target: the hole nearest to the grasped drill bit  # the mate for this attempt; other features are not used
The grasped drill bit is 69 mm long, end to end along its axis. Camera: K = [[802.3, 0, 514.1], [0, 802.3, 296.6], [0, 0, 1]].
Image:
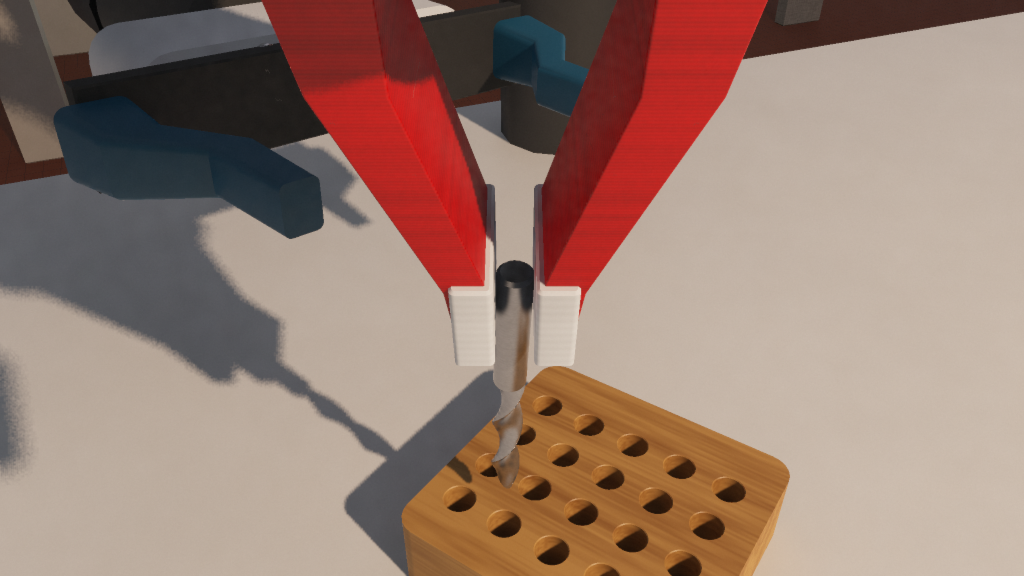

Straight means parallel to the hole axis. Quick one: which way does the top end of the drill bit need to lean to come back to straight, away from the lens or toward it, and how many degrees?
Away from the lens, 13°

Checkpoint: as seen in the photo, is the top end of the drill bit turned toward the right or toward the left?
right

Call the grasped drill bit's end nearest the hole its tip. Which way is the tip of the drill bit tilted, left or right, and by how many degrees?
Left, 2 degrees

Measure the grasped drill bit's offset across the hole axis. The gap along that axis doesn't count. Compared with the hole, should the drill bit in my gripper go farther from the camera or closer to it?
It should go closer to the camera.

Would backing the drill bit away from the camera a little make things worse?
Yes
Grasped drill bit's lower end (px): (504, 476)
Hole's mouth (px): (504, 523)
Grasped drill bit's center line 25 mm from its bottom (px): (507, 417)
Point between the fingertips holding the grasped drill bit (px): (514, 310)
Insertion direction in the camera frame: [0.00, 0.81, 0.58]
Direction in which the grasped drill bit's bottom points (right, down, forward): [-0.04, 0.66, 0.75]
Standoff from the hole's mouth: 1.11 cm
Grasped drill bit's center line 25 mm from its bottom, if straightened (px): (503, 396)
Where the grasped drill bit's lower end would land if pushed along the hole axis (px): (504, 507)
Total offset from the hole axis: 0.46 cm
